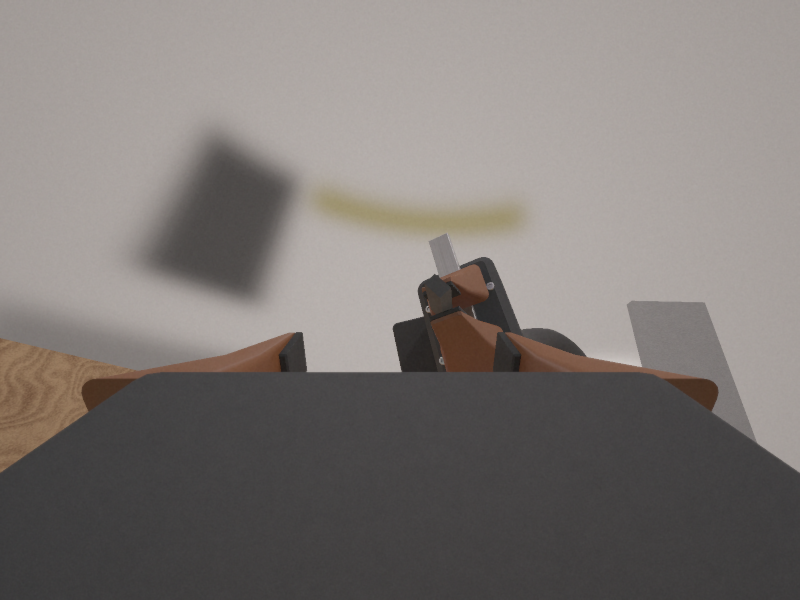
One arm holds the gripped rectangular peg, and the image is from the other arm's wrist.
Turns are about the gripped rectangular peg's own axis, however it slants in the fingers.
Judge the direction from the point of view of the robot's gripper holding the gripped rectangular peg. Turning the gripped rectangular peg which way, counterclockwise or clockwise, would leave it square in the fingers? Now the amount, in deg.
Counterclockwise, 30.1°
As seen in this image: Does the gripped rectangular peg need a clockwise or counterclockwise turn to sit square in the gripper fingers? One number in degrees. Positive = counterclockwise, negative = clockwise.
-30.1
